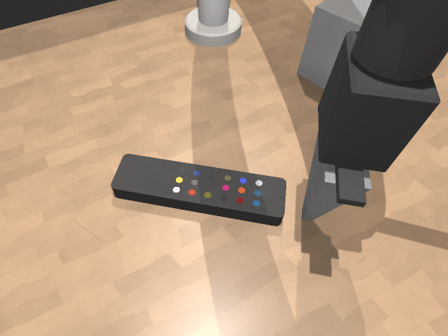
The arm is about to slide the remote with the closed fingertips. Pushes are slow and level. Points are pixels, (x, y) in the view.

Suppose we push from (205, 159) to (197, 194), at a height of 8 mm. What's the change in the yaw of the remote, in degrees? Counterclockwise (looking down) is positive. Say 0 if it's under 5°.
0
